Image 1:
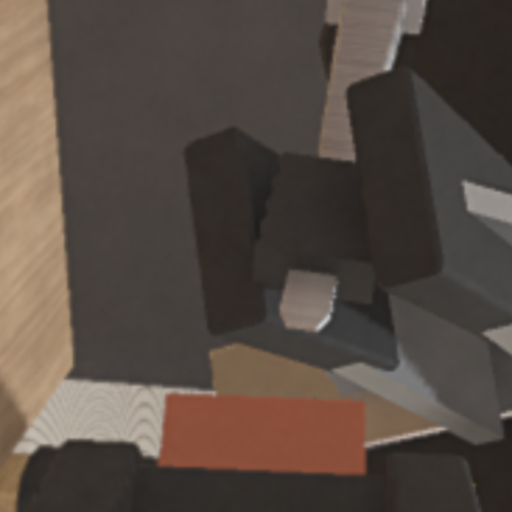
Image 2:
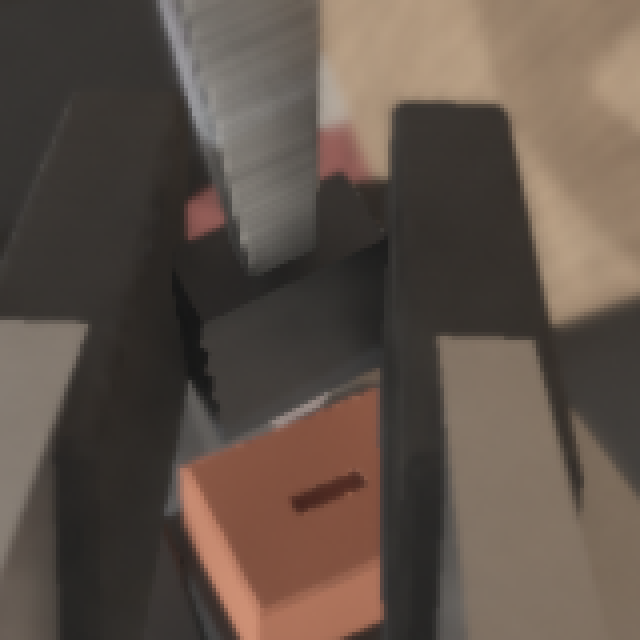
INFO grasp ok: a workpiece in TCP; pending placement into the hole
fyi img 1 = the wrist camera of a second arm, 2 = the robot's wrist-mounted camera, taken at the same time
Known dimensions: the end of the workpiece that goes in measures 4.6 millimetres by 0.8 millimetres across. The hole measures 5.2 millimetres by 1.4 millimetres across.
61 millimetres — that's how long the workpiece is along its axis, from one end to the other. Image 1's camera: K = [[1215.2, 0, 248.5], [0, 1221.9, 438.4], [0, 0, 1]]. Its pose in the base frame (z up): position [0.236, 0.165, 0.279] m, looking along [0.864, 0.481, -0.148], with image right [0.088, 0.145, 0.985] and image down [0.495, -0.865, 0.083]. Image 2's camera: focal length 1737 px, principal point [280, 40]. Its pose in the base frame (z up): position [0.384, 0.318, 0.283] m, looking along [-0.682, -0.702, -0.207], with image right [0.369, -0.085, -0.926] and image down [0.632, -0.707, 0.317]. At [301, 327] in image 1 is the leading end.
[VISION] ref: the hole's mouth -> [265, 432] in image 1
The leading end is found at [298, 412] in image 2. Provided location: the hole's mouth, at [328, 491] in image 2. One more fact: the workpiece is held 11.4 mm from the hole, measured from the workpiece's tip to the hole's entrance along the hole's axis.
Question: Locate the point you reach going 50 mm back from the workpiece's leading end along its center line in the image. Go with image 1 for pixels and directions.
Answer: [374, 8]
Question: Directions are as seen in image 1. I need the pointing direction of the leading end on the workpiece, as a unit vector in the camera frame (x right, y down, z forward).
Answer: [-0.19, 0.78, -0.59]
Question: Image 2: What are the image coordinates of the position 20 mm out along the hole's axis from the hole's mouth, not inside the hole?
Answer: [333, 302]
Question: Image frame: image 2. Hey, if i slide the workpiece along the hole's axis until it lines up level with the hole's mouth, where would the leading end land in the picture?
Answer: [297, 513]
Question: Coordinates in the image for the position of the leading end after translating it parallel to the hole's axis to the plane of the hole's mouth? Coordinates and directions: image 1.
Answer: [296, 437]
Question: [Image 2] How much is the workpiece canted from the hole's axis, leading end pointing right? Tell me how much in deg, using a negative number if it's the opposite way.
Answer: 3
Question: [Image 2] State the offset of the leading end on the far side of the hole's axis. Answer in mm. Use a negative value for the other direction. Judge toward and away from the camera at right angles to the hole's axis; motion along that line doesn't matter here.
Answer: -1.8
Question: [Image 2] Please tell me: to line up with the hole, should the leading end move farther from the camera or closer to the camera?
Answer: farther
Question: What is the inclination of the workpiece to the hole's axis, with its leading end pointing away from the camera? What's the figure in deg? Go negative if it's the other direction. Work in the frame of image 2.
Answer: 10
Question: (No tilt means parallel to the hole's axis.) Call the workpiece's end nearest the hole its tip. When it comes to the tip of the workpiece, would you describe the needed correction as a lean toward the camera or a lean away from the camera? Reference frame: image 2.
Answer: Toward
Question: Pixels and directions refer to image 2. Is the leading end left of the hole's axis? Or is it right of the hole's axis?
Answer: left
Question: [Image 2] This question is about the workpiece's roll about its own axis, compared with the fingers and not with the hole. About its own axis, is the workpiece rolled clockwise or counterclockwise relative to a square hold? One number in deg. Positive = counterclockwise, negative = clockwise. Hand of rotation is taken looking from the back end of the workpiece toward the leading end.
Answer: 29
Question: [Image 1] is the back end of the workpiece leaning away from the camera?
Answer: yes
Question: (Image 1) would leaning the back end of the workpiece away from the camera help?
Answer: no
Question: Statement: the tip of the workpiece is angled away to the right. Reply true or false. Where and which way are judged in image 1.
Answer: false
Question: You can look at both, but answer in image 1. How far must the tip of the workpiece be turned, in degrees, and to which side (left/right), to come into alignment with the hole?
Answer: 8 degrees, right
